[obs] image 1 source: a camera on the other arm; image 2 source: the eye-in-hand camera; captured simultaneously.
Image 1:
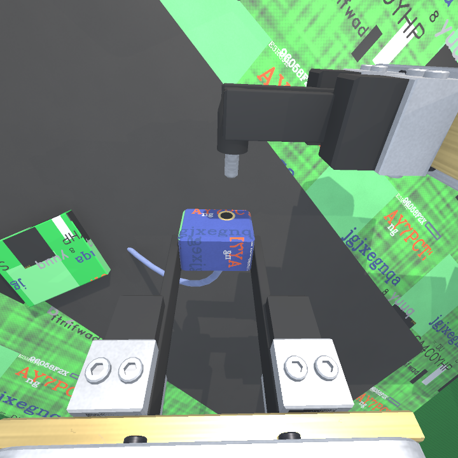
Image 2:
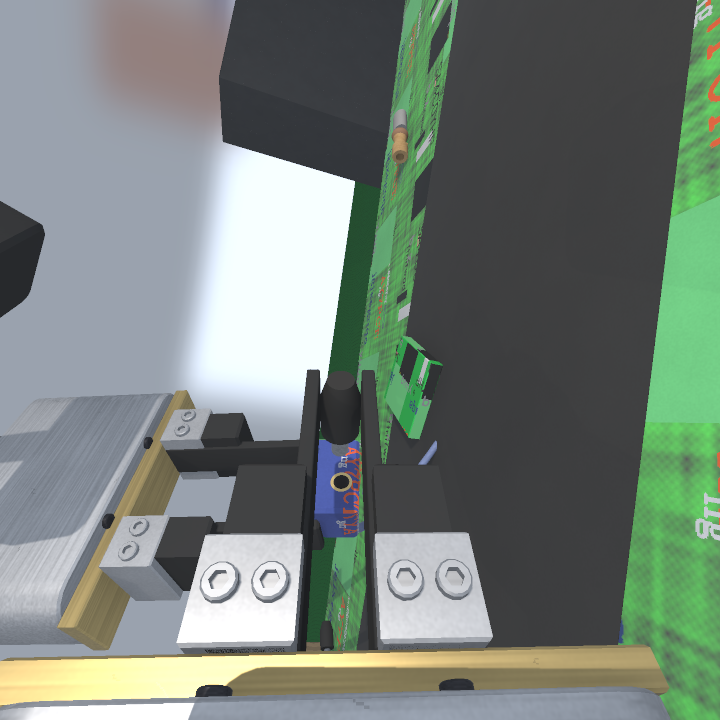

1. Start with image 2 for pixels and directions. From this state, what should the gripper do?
Swing the held object's back end 2 degrees left, pivoting on its tip. Move the held object 1.2 mm away from the camera. Then slide it straight in.
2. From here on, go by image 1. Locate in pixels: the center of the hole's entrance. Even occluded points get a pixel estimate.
(226, 215)
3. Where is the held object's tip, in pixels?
(230, 176)
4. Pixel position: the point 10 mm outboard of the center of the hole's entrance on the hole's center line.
(227, 196)
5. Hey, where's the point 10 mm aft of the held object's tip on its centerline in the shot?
(232, 152)
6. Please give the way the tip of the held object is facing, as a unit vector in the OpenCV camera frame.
[-0.05, 0.82, 0.56]
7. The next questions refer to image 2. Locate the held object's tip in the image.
(339, 451)
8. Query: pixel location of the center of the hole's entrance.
(341, 481)
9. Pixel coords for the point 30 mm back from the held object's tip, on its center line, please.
(340, 385)
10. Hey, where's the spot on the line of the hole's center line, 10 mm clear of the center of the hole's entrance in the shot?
(340, 465)
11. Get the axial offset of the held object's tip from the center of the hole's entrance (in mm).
19.6 mm
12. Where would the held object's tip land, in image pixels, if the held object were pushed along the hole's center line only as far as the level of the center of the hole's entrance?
(341, 484)
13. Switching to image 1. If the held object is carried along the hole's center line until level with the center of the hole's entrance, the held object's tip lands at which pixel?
(229, 215)
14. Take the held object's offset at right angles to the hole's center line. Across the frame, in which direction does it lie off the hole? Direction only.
right
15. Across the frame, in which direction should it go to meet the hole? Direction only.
left
